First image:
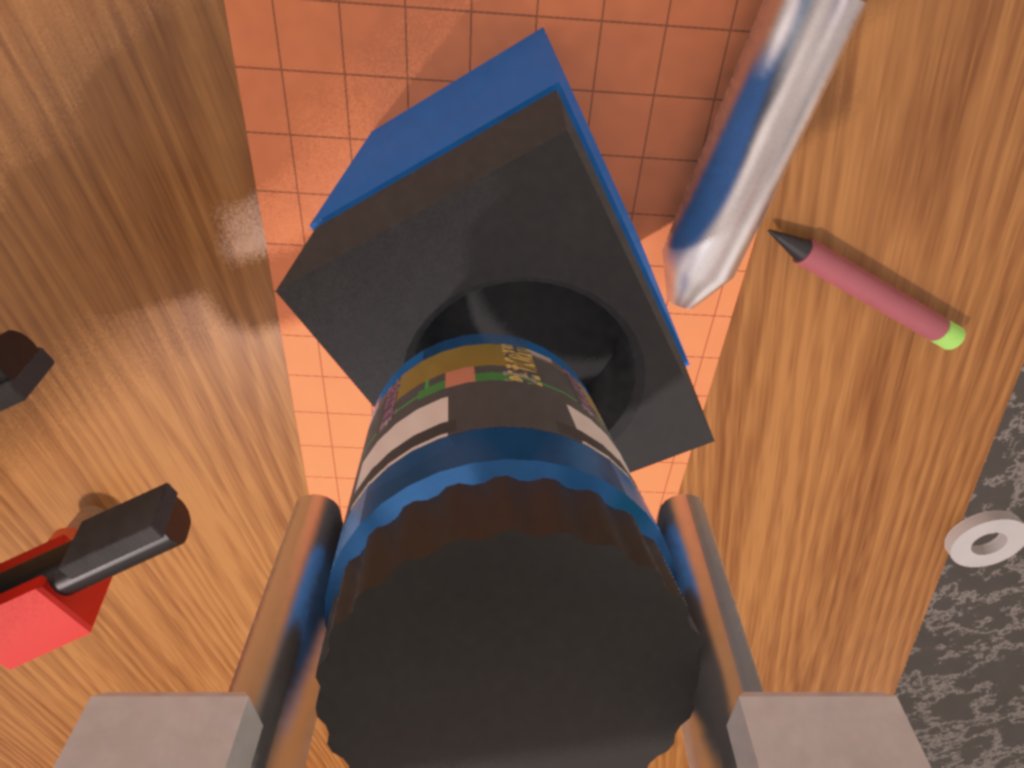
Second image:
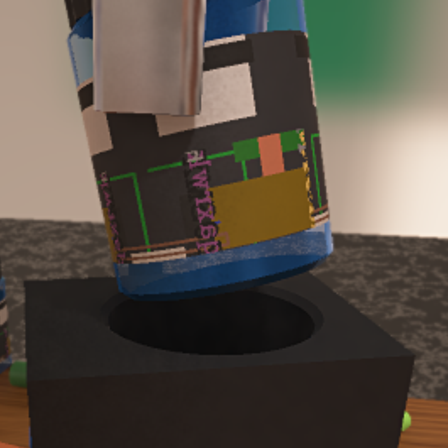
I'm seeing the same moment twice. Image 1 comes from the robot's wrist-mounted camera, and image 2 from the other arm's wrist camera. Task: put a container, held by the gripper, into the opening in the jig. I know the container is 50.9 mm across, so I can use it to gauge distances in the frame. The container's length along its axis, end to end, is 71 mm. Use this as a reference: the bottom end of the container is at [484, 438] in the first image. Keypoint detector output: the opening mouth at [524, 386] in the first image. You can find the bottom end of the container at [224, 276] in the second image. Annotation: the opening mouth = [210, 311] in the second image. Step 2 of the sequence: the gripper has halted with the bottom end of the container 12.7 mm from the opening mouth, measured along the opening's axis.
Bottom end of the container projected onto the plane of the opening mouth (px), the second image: [221, 325]
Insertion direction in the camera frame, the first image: [0.00, -0.59, 0.81]

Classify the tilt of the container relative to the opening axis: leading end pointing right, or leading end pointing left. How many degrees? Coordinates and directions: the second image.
Right, 12 degrees
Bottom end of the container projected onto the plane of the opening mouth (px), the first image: [486, 404]
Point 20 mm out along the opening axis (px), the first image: [525, 441]
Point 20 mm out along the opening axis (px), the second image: [213, 235]

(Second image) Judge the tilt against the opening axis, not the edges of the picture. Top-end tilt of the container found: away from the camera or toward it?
The top end is tilted 9° away from the camera.

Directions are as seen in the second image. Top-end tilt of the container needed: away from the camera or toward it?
The top end needs tilting 9° toward the camera.

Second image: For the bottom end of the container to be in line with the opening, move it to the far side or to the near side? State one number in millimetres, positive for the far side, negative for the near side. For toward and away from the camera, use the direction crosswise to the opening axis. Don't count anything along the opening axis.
10.1

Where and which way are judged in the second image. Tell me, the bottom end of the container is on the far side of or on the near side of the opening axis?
Near side
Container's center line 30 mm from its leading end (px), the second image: [202, 146]
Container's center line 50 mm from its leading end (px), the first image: [501, 583]

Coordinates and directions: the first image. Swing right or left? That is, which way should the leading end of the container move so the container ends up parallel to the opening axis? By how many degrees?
Right, 5 degrees
